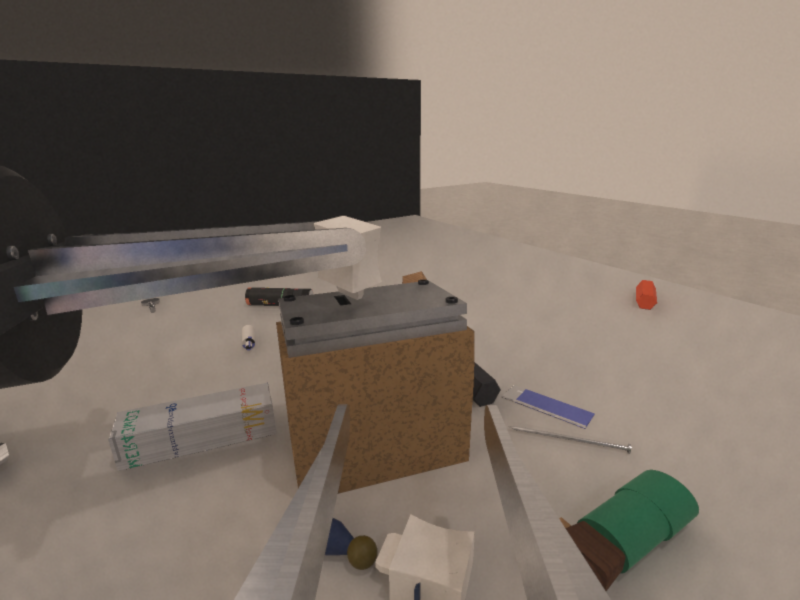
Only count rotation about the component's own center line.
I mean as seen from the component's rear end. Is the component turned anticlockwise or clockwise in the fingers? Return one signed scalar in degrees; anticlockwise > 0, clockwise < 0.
+29

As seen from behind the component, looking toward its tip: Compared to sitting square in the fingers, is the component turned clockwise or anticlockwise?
Anticlockwise

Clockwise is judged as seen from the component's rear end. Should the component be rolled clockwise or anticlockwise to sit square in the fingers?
Clockwise

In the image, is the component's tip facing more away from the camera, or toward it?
Away

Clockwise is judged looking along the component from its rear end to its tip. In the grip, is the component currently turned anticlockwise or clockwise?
Anticlockwise
